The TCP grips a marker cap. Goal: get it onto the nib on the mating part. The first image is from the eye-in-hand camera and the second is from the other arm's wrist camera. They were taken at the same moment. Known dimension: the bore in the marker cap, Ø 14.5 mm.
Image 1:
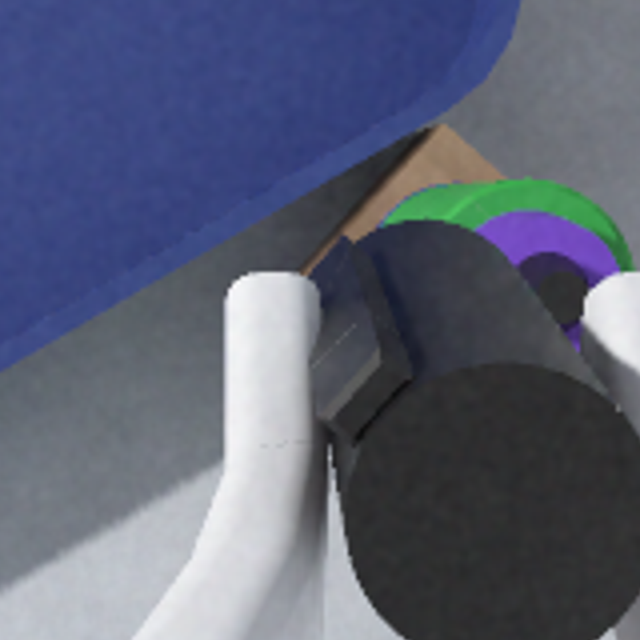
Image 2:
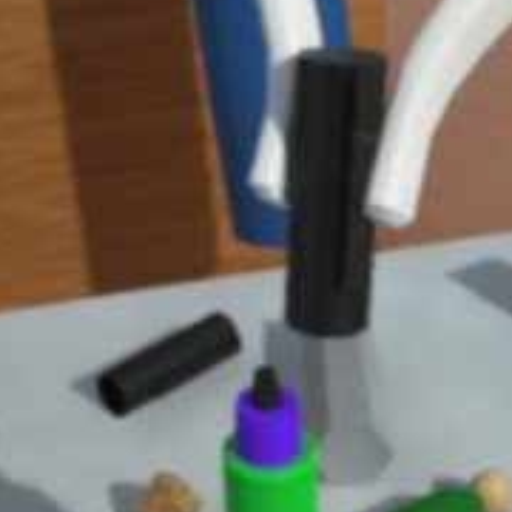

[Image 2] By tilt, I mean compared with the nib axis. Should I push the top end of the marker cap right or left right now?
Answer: Left
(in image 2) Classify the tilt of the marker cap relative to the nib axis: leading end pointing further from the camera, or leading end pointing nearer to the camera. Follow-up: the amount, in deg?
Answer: 7 degrees nearer
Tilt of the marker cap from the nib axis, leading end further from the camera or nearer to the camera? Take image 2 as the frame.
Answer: Nearer
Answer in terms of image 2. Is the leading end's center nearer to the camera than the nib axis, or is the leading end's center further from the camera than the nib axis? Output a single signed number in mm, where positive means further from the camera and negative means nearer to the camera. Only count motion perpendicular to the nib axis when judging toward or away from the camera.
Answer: -3.8
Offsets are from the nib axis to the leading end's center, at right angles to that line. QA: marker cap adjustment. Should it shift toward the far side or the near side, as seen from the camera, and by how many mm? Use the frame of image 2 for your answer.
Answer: Far side, 3.8 mm
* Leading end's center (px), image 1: [421, 328]
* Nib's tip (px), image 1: [563, 297]
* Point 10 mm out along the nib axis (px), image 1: [585, 302]
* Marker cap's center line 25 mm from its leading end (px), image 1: [454, 403]
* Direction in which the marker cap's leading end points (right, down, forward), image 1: [0.00, -0.12, 0.99]
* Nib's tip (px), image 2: [264, 370]
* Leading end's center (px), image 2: [326, 321]
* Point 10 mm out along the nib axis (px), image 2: [262, 326]
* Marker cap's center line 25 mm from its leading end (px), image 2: [333, 196]
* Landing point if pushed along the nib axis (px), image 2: [327, 379]
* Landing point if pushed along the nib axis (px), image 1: [404, 319]
